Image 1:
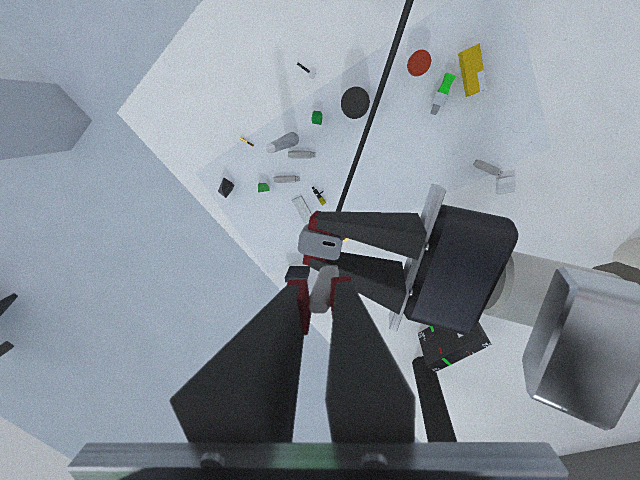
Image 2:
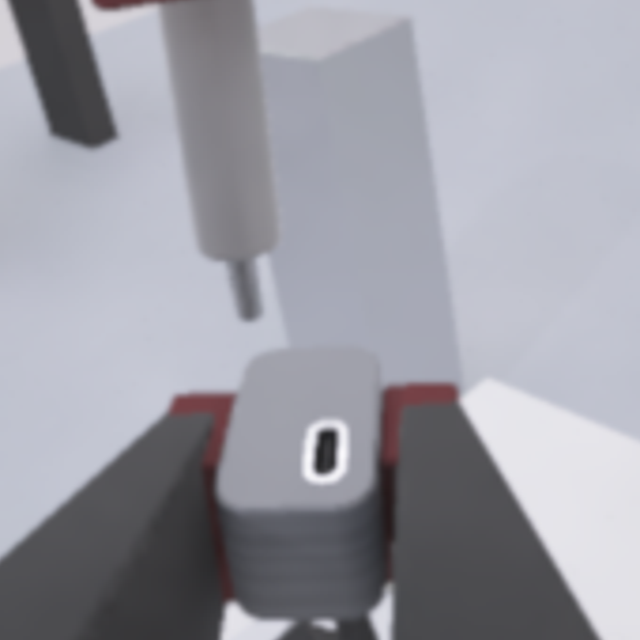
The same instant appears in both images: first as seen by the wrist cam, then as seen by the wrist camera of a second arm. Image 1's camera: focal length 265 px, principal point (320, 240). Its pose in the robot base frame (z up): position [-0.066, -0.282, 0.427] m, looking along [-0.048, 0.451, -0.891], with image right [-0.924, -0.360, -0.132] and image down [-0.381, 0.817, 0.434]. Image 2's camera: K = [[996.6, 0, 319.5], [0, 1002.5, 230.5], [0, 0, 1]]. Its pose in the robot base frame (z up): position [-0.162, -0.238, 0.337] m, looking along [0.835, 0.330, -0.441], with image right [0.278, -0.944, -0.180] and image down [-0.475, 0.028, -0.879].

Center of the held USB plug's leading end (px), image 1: (331, 266)
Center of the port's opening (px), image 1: (328, 243)
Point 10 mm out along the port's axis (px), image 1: (327, 249)
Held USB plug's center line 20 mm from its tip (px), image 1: (326, 283)
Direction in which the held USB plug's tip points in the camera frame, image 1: [0.18, -0.35, 0.92]
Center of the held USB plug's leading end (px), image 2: (246, 303)
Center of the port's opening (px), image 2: (326, 450)
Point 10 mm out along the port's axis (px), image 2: (316, 375)
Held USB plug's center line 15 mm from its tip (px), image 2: (226, 156)
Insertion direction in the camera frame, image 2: [0.10, 0.89, 0.45]
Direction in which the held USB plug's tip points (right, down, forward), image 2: [0.09, 0.91, 0.40]
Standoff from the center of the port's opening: 21.9 mm
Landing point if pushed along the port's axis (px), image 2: (274, 479)
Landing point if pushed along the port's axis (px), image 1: (333, 252)
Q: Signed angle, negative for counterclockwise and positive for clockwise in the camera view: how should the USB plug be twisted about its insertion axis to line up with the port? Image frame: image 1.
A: 16°
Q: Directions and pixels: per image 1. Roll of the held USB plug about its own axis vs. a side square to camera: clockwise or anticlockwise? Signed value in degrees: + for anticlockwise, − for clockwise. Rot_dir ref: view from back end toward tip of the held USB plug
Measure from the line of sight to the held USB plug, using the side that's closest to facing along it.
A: 21
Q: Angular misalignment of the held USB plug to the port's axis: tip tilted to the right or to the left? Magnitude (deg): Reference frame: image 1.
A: 3° right
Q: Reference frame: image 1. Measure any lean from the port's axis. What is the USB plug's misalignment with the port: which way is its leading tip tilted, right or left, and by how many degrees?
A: Right, 3 degrees
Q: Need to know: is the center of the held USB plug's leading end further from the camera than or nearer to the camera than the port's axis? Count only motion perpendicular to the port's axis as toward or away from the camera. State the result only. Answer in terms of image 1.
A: Further
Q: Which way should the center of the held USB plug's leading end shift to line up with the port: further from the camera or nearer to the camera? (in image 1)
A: Nearer
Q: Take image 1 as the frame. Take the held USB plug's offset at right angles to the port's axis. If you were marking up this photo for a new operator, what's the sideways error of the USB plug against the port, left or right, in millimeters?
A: Right, 4.4 mm
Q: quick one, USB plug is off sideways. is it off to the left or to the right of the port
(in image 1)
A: to the right
